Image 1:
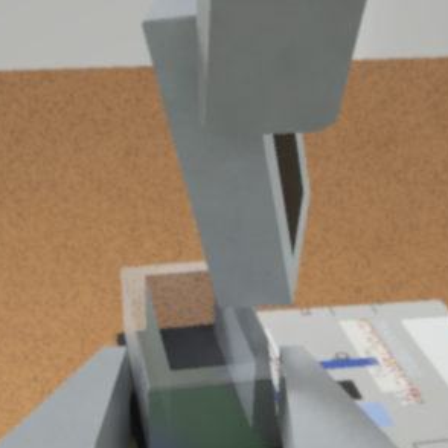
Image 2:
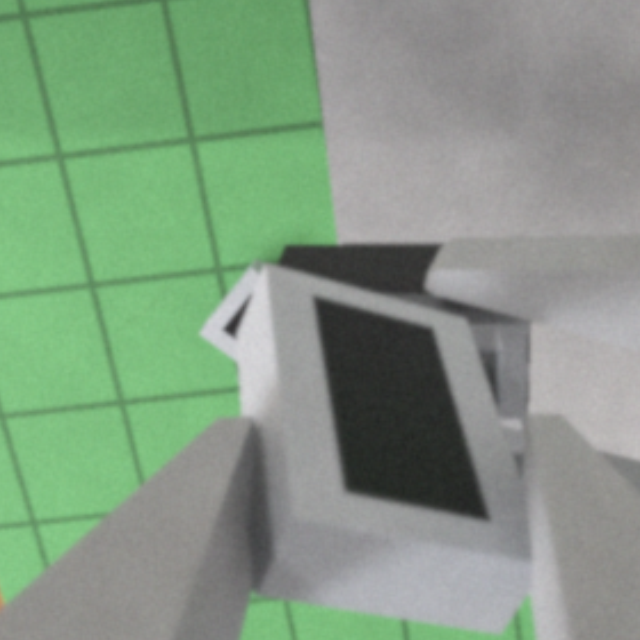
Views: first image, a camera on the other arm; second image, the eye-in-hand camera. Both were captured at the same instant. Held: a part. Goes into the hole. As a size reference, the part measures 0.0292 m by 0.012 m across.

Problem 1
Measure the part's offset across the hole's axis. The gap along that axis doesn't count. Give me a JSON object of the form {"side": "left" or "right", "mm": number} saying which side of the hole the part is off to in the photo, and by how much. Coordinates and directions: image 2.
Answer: {"side": "left", "mm": 7.7}
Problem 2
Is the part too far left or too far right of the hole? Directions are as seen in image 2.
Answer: left
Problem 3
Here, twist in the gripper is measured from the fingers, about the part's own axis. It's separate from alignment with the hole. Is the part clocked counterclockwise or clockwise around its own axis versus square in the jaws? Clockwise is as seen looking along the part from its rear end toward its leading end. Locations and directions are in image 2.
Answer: clockwise
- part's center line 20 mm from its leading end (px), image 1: (247,147)
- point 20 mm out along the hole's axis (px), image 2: (396,453)
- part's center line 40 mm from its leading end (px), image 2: (395,533)
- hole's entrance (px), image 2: (400,392)
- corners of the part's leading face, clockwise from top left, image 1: (246,198), (310,194), (292,307), (218,308)
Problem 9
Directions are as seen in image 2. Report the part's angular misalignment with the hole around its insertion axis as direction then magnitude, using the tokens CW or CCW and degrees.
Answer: CW 23
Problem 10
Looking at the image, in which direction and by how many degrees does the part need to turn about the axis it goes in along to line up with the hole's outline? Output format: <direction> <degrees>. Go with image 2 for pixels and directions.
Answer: counterclockwise 23
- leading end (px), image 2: (352,325)
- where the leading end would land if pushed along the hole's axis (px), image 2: (356,305)
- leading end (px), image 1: (267,248)
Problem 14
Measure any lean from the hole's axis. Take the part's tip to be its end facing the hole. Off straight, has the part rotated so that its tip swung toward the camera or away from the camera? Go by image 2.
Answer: Toward the camera
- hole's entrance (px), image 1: (195,314)
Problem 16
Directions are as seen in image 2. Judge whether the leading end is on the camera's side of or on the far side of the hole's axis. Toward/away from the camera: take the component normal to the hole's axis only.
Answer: camera's side
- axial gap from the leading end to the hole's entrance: 8.3 mm
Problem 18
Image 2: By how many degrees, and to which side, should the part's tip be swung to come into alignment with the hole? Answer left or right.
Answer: 11 degrees, right
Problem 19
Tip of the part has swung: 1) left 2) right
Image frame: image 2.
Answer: 1
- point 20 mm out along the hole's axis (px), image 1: (195,203)
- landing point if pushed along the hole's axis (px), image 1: (264,290)
